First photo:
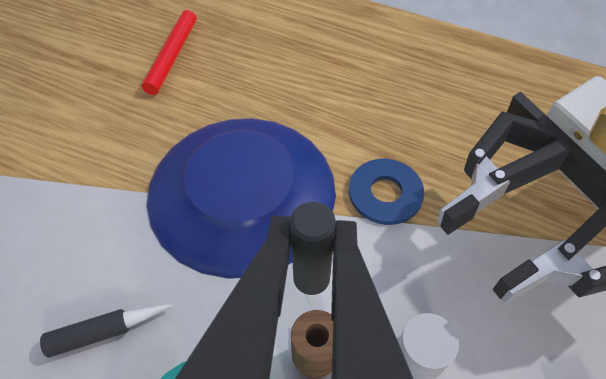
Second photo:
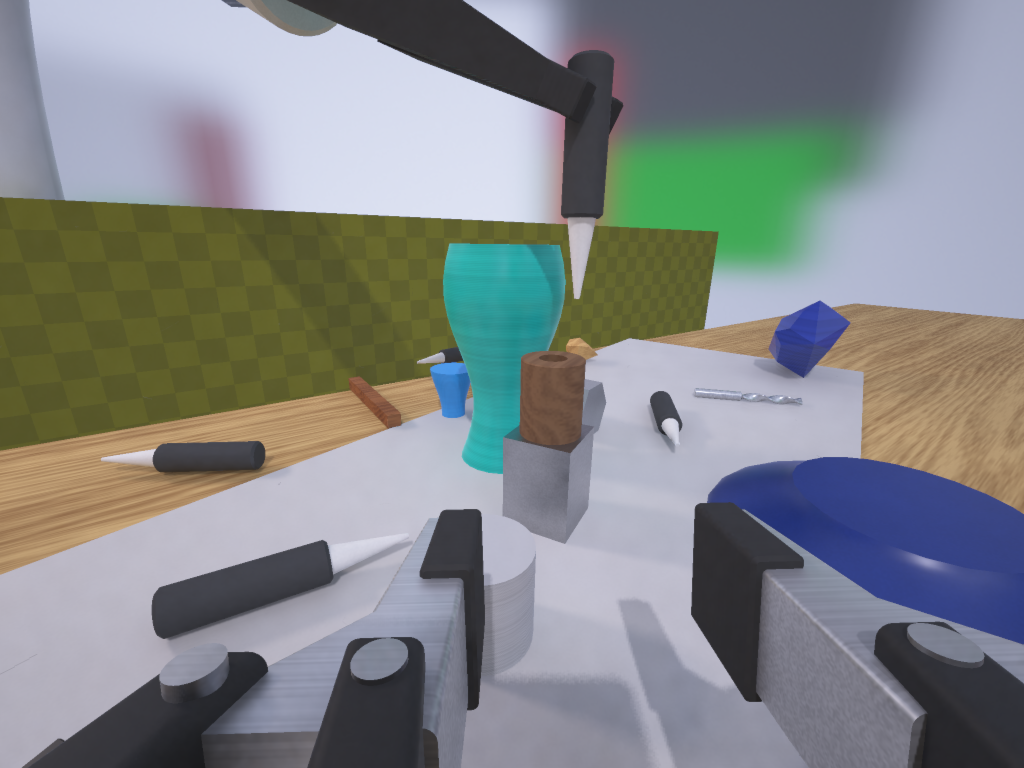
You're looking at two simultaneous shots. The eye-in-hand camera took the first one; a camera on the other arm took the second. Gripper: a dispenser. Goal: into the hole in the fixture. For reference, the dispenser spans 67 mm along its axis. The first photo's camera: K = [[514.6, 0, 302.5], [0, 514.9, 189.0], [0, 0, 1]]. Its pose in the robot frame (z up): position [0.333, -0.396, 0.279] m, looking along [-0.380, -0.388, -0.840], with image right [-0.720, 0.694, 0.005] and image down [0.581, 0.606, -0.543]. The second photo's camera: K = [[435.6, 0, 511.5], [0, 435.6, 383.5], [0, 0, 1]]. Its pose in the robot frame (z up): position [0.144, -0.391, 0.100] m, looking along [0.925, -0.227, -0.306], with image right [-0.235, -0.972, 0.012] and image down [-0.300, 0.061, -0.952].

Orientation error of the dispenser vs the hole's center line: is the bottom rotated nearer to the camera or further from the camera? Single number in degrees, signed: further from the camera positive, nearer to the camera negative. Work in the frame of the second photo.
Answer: -1

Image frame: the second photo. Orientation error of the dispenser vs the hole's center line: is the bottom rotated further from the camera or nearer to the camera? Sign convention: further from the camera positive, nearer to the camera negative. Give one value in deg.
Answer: -1
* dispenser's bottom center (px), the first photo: (311, 303)
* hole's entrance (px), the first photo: (317, 335)
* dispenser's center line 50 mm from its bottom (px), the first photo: (312, 246)
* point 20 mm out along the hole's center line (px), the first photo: (318, 319)
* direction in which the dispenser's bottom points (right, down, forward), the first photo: [0.00, 0.54, 0.84]
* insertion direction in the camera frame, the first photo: [0.00, 0.54, 0.84]
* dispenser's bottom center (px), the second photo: (576, 298)
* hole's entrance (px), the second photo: (553, 358)
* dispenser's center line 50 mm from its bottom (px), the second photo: (587, 127)
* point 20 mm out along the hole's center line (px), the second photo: (555, 299)
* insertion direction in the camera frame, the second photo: [-0.01, 0.95, 0.31]
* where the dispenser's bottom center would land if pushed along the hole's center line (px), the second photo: (573, 358)
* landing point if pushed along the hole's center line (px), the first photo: (310, 320)
